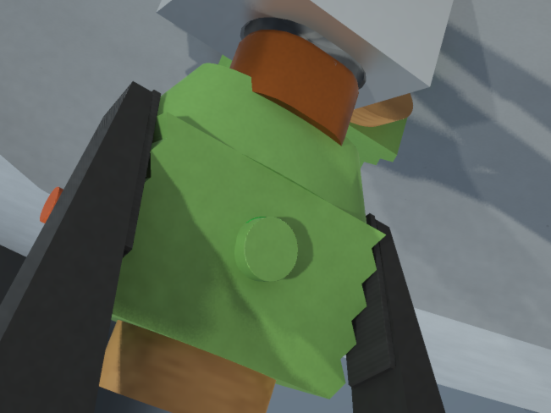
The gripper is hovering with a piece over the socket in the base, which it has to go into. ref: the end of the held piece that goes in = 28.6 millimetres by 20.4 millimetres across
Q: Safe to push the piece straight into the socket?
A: Yes. It's lined up and straight, so slide it straight in.
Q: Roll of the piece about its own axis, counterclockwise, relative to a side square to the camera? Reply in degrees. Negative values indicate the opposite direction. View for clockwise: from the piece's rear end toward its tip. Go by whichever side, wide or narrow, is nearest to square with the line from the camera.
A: -28
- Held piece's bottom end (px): [300, 66]
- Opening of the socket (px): [303, 58]
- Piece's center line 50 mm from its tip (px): [223, 286]
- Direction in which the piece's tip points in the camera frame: [0.32, -0.89, 0.33]
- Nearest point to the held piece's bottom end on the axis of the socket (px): [300, 66]
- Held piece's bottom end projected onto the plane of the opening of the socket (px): [303, 58]
